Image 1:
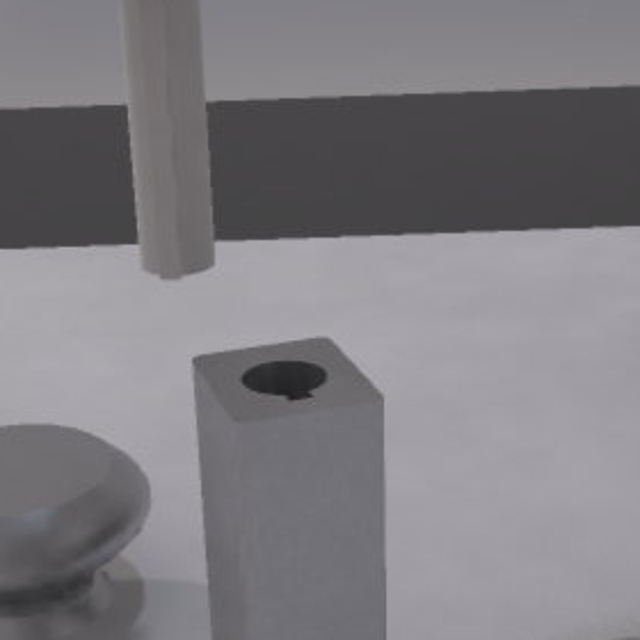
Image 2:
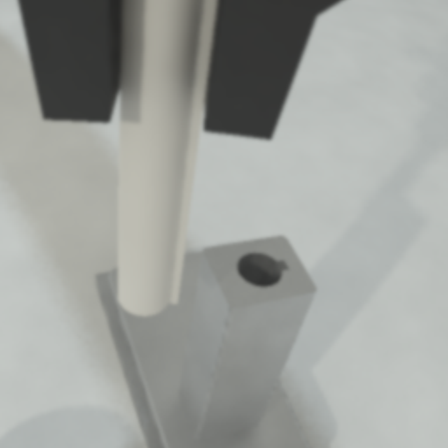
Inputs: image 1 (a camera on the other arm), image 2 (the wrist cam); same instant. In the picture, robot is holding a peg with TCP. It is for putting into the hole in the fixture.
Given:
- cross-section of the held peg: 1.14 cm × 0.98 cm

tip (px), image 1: (178, 263)
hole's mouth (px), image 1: (284, 377)
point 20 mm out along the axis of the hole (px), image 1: (277, 212)
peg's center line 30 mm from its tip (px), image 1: (161, 32)
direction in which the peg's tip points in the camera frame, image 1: [0.03, 0.91, 0.41]
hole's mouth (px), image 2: (259, 269)
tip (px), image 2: (143, 295)
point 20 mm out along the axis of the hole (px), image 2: (279, 199)
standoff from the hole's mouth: 0.6 cm
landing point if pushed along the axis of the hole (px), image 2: (142, 314)
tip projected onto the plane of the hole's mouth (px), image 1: (181, 306)
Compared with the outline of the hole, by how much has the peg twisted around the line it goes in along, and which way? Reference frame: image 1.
Clockwise, 22°.
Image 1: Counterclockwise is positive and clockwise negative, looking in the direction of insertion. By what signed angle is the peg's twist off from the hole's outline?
-22°
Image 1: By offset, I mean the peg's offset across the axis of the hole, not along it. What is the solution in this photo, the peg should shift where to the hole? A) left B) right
B
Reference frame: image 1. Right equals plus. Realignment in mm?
12 mm
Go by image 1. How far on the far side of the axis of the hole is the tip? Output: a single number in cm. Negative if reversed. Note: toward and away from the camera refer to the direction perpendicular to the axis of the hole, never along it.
2.6
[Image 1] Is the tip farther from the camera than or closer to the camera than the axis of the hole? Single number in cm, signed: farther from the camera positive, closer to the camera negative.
2.6
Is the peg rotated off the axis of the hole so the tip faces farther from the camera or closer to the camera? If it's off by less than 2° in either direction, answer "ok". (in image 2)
ok
